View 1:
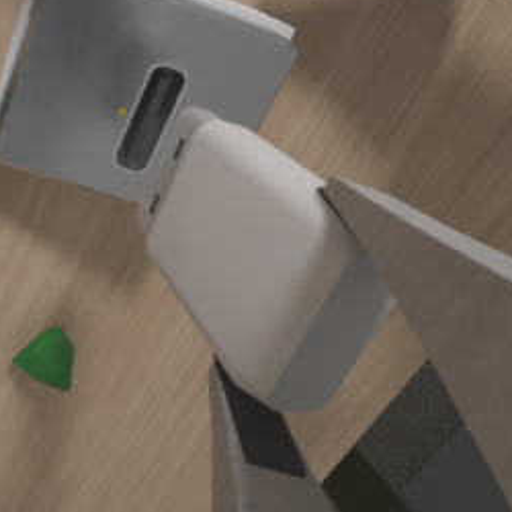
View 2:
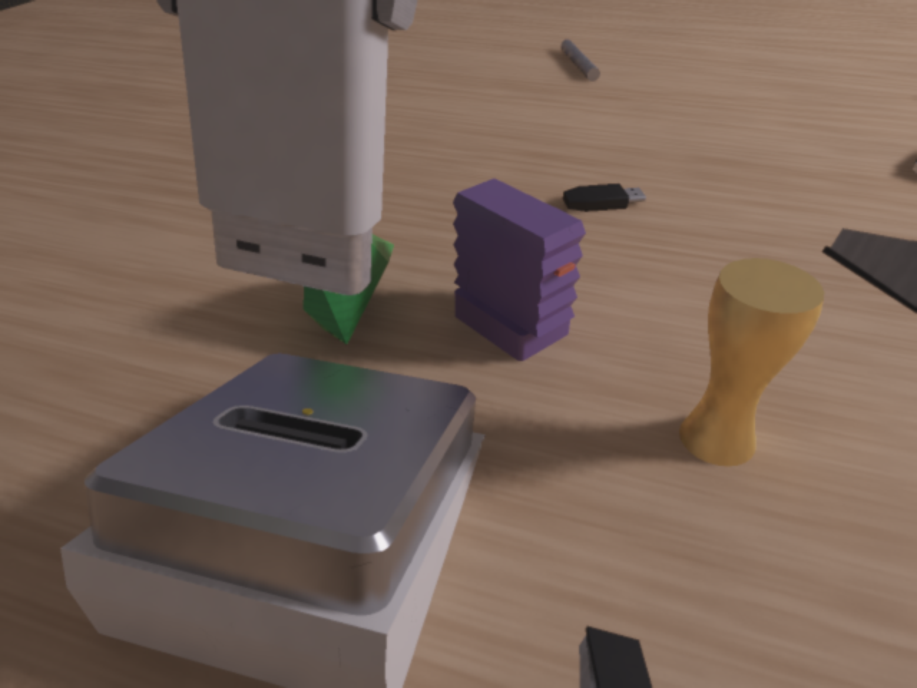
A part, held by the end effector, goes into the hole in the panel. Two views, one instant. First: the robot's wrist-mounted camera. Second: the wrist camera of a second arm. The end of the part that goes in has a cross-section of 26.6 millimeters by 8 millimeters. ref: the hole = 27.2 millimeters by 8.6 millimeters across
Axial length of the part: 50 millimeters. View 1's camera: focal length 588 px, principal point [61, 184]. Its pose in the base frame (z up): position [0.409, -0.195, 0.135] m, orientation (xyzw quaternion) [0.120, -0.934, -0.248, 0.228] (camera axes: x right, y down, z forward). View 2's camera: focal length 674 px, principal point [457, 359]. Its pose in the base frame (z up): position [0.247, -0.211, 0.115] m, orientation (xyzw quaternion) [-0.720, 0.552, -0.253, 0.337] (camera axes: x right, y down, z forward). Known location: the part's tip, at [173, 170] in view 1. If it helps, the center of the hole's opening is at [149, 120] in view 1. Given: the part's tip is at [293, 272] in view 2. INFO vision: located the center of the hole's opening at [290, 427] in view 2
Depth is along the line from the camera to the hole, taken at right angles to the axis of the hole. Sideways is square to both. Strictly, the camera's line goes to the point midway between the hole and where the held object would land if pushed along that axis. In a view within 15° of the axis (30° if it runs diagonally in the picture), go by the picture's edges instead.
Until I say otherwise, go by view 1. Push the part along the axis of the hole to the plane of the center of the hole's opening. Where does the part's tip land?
[146, 118]

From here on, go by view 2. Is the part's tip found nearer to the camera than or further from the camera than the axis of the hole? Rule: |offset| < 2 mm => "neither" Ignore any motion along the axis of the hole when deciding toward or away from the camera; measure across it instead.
neither

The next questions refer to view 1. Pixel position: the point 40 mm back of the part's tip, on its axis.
[290, 290]

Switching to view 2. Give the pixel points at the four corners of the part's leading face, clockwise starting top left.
[210, 266], [236, 249], [374, 279], [356, 298]

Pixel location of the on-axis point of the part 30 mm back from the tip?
[286, 87]

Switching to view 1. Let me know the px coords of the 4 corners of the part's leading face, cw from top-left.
[183, 103], [218, 113], [164, 230], [130, 224]

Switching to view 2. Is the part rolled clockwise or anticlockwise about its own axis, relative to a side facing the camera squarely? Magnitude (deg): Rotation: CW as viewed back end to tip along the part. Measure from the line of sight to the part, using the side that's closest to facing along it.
clockwise, 28°

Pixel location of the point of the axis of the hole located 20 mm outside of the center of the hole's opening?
[289, 325]

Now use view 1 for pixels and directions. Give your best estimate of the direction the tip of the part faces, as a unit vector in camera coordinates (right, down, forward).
[-0.24, -0.44, 0.87]

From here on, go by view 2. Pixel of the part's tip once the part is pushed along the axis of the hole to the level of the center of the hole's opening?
[294, 425]

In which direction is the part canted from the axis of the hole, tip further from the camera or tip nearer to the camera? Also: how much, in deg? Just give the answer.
further, 11°

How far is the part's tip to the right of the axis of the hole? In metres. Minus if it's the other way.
0.0007

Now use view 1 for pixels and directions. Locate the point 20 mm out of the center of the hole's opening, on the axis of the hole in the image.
[166, 154]

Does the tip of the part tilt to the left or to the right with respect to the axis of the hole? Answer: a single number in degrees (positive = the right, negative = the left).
-10

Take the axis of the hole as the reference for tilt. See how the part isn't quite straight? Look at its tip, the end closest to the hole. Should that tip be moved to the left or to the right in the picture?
Right
